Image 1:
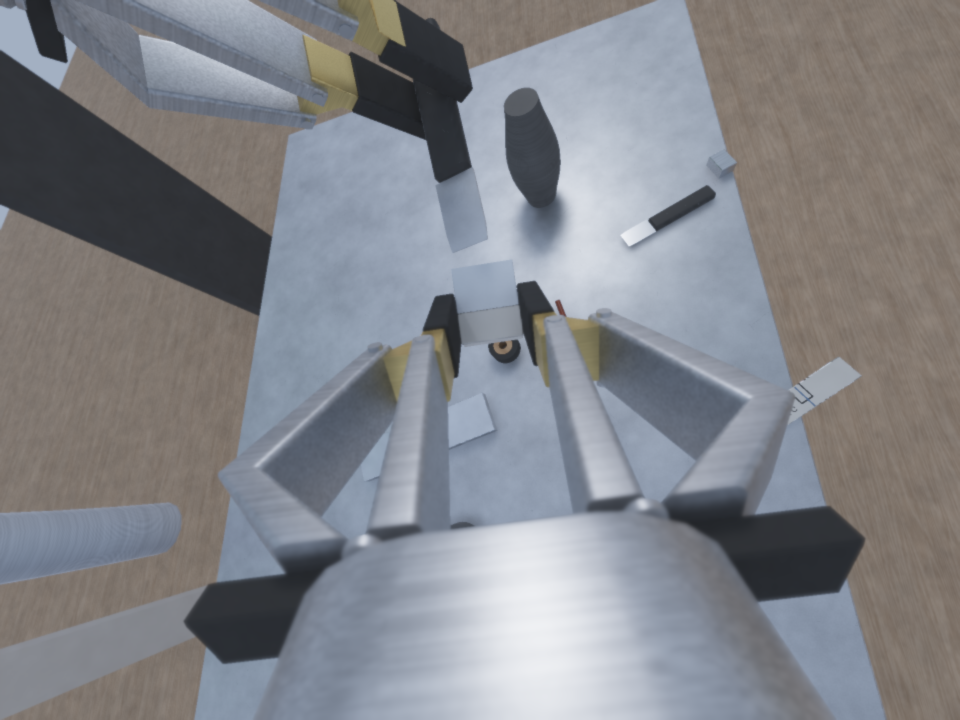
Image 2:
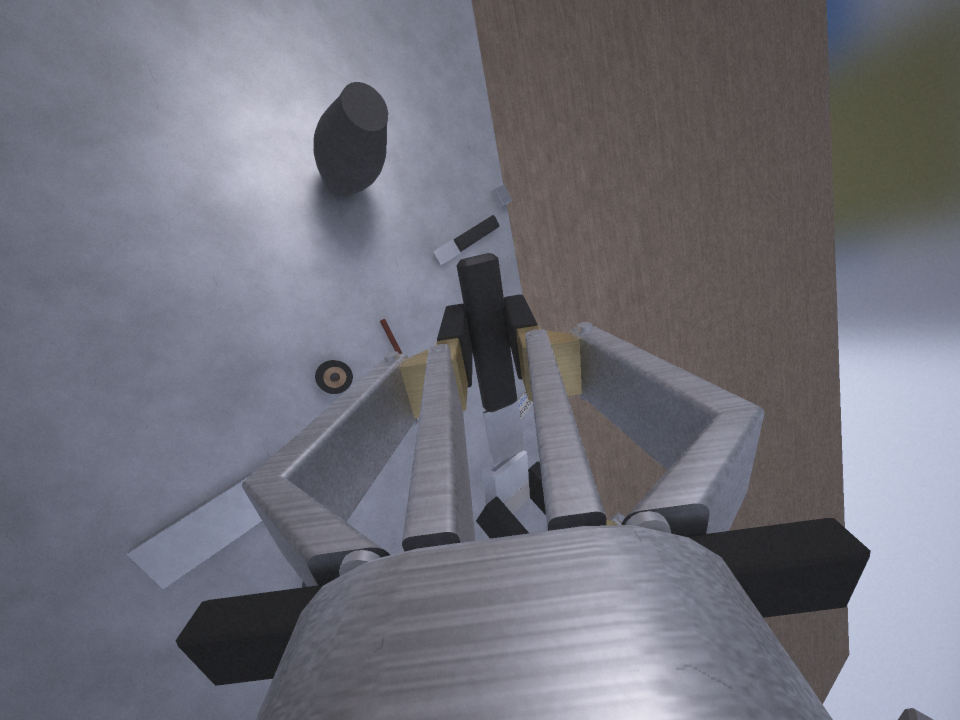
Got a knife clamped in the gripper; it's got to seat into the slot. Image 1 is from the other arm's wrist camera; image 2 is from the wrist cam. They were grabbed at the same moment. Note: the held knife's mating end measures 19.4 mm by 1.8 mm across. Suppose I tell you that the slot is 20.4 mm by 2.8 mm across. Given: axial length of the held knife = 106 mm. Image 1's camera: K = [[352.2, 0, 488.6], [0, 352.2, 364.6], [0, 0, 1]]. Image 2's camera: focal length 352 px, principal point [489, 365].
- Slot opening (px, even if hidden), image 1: [482, 267]
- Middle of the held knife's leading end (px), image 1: [469, 246]
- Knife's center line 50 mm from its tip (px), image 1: [446, 142]
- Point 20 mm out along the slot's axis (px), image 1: [476, 226]
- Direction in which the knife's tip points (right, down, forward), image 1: [0.22, 0.97, -0.06]
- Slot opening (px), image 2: [505, 460]
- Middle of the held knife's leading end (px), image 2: [508, 457]
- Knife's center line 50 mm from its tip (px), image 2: [495, 375]
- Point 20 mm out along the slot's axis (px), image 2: [502, 431]
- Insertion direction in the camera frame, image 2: [0.09, 0.92, 0.38]
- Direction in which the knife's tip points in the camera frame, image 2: [0.15, 0.89, 0.43]
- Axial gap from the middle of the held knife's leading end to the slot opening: 8.3 mm
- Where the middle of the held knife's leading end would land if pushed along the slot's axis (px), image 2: [509, 469]
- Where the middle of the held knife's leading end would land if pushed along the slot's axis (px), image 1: [472, 264]
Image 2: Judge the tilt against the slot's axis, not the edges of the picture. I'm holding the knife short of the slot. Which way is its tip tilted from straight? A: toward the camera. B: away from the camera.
B
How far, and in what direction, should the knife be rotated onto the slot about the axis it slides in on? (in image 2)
20 degrees counterclockwise
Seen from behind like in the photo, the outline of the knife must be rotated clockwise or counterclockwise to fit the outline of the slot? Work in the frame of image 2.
counterclockwise
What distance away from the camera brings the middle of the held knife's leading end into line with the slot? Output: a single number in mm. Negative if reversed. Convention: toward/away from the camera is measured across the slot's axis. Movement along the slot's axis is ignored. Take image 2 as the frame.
7.8
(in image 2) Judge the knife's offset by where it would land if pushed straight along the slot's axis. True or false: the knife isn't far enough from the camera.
True
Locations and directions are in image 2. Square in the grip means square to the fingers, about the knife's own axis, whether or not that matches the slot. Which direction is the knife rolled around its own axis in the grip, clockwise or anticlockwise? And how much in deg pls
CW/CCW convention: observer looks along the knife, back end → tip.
Anticlockwise, 25°
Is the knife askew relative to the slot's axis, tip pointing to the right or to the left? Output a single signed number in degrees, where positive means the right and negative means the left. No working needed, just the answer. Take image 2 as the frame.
3
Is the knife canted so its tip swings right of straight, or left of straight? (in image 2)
Right
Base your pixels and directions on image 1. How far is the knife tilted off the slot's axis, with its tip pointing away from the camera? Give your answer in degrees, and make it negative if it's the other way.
0
